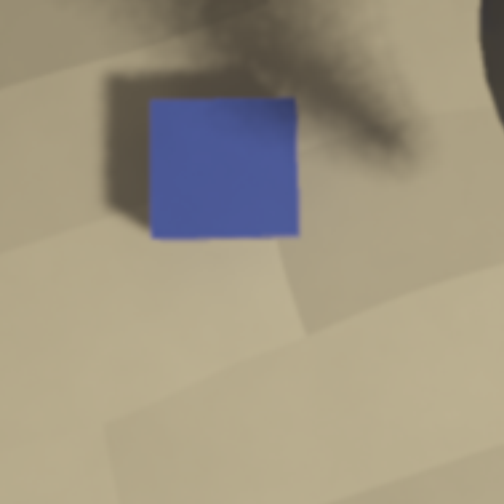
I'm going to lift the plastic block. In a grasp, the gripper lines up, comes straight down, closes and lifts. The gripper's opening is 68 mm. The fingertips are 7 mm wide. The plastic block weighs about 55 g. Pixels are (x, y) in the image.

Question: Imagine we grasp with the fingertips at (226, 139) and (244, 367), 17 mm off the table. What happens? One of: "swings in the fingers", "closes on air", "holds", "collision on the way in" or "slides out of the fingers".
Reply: collision on the way in
